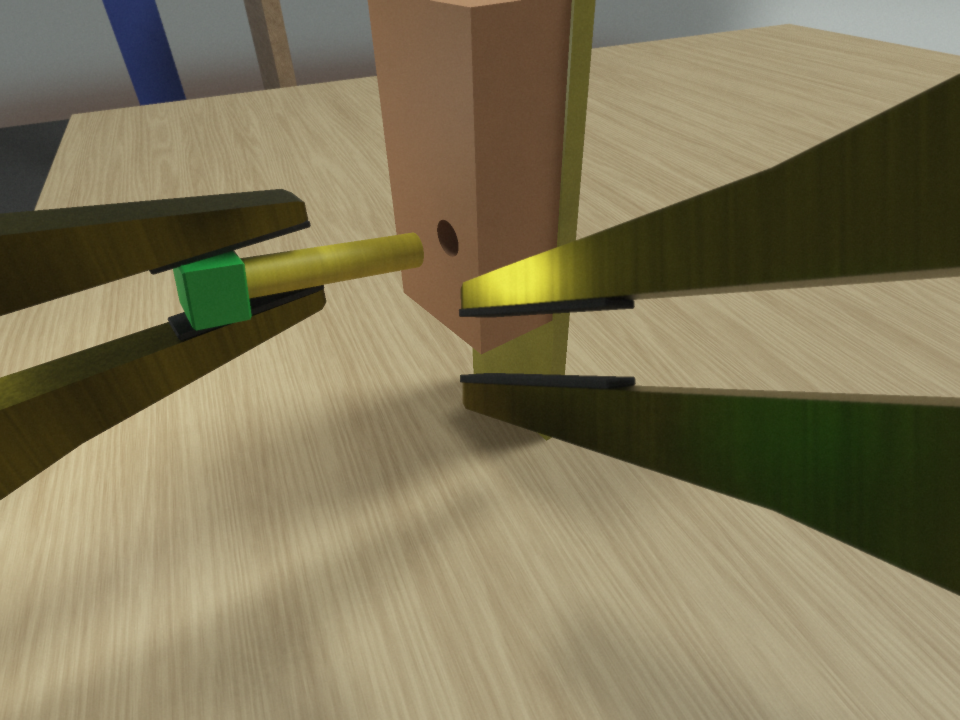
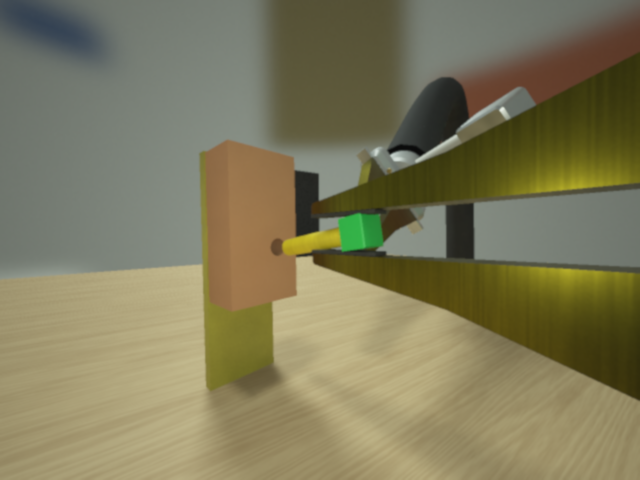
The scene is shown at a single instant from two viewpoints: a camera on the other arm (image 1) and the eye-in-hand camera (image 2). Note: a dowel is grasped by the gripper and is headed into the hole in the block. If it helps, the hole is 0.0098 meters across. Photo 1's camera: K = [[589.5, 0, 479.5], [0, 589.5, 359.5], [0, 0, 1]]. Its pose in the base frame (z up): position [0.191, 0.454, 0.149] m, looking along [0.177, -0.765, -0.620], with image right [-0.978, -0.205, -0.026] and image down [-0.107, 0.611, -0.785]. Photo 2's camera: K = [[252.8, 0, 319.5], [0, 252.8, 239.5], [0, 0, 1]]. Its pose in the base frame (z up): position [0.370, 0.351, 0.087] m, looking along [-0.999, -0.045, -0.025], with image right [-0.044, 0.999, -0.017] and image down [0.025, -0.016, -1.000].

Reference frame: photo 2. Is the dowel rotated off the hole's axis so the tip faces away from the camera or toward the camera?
Away

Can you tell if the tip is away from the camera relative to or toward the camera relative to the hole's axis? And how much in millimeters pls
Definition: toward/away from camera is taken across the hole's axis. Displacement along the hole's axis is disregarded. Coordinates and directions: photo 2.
0.0 mm

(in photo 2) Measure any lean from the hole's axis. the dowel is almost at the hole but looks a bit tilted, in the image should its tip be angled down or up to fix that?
its tip should be angled up.

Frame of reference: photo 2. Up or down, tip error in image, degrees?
Down 8°
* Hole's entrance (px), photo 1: (447, 238)
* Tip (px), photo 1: (415, 250)
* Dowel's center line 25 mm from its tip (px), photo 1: (318, 266)
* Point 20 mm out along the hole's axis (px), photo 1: (379, 262)
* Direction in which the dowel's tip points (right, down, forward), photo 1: [0.82, -0.24, 0.51]
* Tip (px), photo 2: (289, 247)
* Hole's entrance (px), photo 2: (277, 247)
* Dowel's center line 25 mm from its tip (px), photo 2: (320, 241)
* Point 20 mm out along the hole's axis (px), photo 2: (301, 248)
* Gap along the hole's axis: 9.8 mm
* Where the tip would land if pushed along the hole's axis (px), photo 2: (277, 247)
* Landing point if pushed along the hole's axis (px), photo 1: (447, 238)
